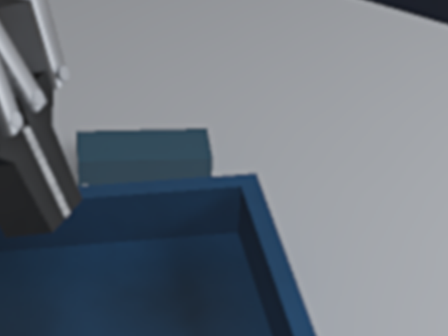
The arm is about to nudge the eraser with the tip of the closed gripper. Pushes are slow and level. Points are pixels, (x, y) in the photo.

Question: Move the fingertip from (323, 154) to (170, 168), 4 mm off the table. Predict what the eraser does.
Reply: It slides, and turns clockwise by about 25° (seen from above).
